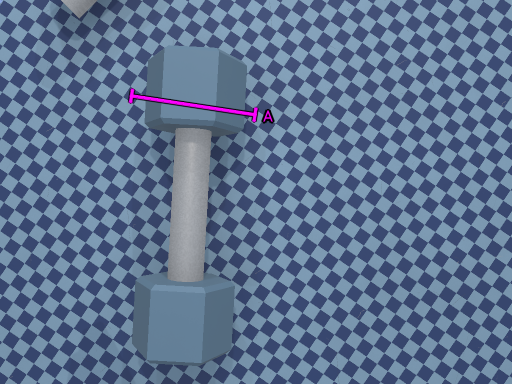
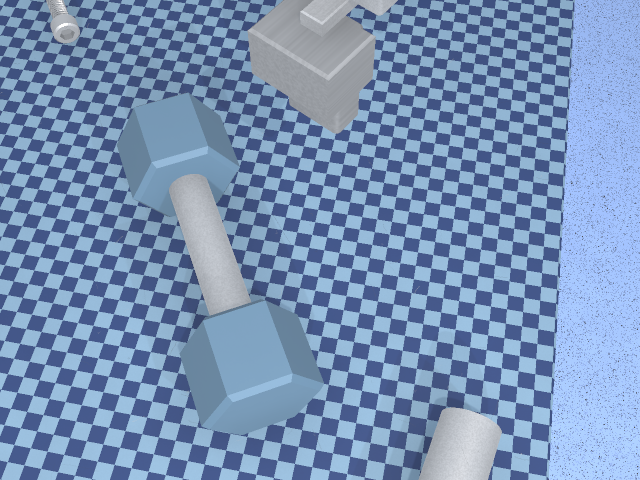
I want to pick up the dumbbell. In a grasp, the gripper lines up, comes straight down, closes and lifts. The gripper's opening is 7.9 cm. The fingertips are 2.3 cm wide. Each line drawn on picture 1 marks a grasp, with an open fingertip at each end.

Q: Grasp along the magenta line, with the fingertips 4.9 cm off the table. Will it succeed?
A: No
